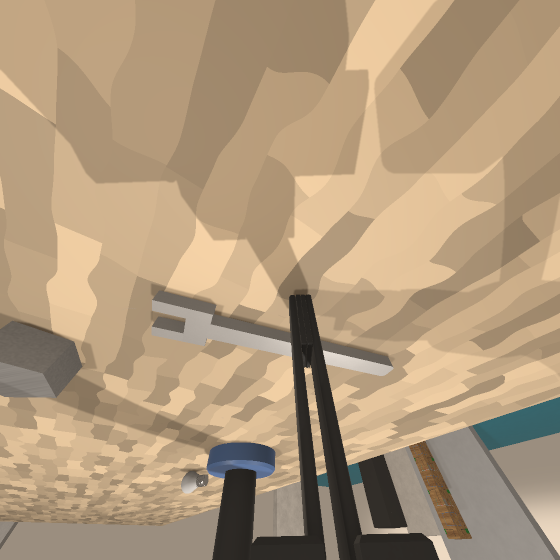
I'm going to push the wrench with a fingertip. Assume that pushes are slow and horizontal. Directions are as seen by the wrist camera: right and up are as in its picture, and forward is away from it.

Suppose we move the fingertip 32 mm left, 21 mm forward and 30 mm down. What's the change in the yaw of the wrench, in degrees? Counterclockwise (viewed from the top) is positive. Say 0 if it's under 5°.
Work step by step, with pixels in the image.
The push goes from (299, 306) to (246, 347).
In the image, it goes mostly left.
The center of mass is at (276, 341).
The push's line passes above the center of mass.
Pushing left, above the center of mass, turns it counterclockwise.
Answer: 16

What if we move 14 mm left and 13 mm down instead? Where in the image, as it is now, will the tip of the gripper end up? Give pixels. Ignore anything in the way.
(273, 329)

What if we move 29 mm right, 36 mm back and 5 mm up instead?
(389, 306)
